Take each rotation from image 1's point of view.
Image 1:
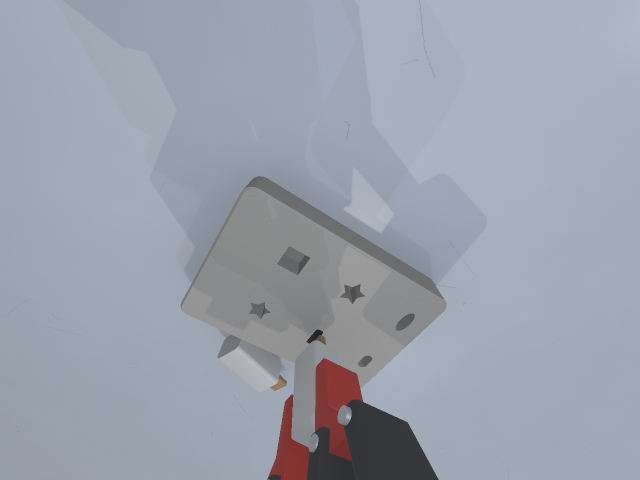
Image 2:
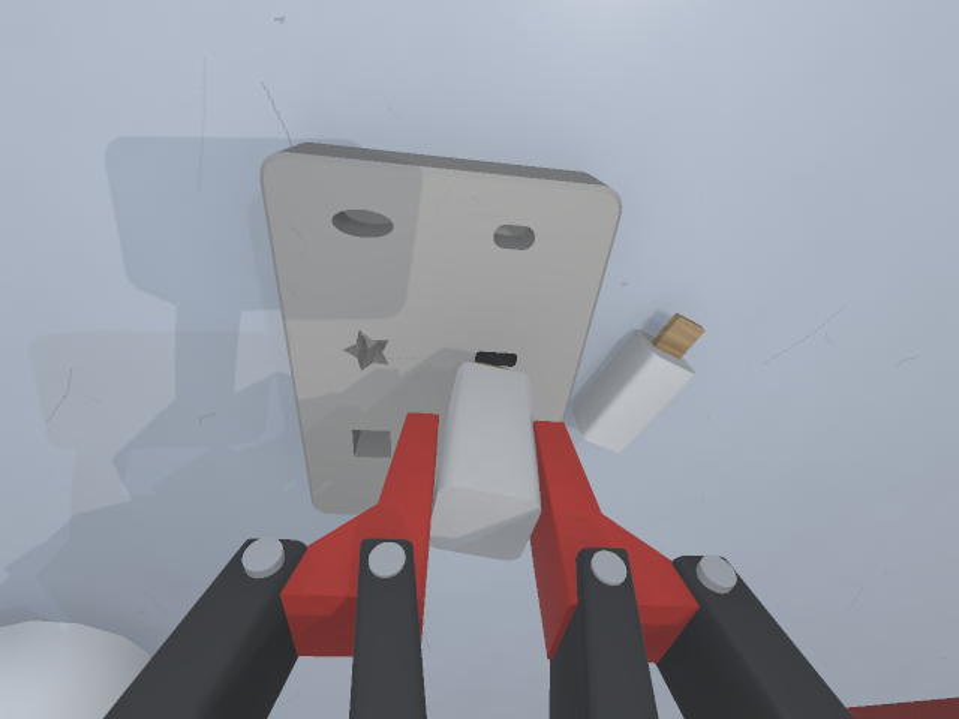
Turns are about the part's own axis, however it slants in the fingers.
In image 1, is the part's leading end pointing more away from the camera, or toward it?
away
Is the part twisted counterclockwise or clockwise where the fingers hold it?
clockwise
